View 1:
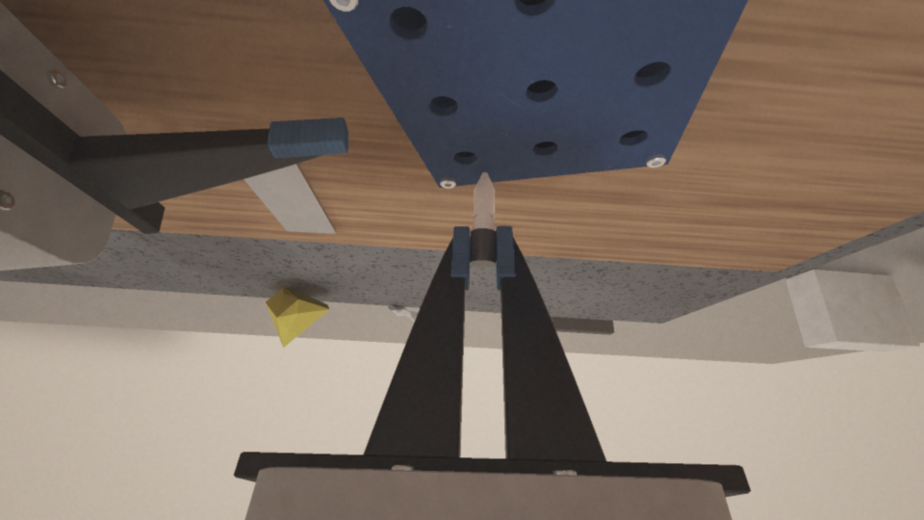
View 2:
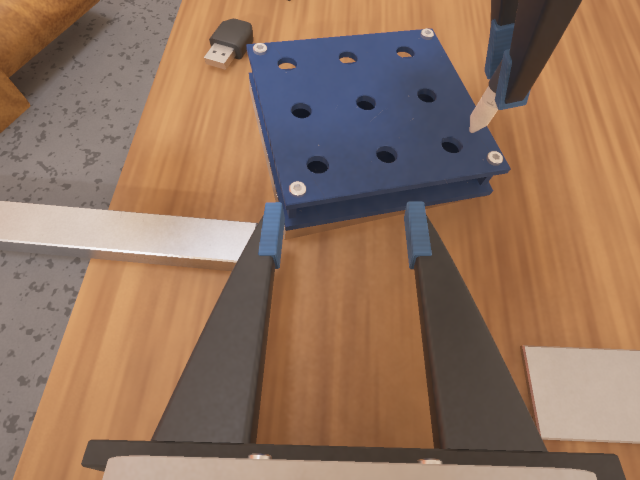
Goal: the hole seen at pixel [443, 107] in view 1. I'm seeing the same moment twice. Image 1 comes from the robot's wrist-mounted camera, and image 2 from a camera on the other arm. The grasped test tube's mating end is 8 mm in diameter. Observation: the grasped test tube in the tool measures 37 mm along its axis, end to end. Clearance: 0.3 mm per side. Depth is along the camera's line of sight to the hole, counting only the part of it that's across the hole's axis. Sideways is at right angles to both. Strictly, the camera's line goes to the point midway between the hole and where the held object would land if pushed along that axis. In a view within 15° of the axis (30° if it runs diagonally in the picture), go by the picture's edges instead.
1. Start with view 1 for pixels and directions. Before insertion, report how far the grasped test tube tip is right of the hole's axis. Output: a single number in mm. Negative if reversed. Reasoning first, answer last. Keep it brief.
Leading end at (484, 173), hole at (443, 107)
Gap along the axis ≈ 0.2 mm
Pushed straight in, it lands at (484, 173)
Its miss has a component of 41.6 px right
Scale that way ≈ 2.89 px/mm
Offset = 41.6 / 2.89 = 14.4 mm
=> +14.4
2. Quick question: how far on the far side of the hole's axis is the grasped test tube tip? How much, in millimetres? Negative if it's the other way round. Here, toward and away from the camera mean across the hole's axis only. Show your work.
View 1: leading end at (484, 173), hole at (443, 107)
View 2: leading end at (471, 131), hole at (387, 153)
Let g be the gap along the axis, d the offset away from view 1's camera, and s the offset to the right in view 1
s ≈ 14.4 mm
In view 1 it looks 23.2 mm out along the axis: 0.78 g + 0.62 d - 0.05 s = 23.2
In view 2 it looks 30.8 mm across the axis (right is positive): 0.94 d - 0.34 s = 30.8
Solving: g = 0.5 mm, d = 38.0 mm
=> +38.0
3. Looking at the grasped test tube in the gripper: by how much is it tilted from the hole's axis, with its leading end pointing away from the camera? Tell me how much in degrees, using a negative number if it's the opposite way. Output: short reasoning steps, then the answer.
If it were straight, the grasped test tube would be seen about 60° from end-on
It's seen about 61° from end-on
Its rear end leans 61 - 60 = 1° away from the camera, so its leading end points toward the camera
=> -1
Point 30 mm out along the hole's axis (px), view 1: (440, 198)
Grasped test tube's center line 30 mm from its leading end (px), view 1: (482, 246)
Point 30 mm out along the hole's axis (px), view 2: (407, 96)
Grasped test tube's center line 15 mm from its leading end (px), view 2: (488, 105)
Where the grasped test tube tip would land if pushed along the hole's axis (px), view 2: (471, 131)
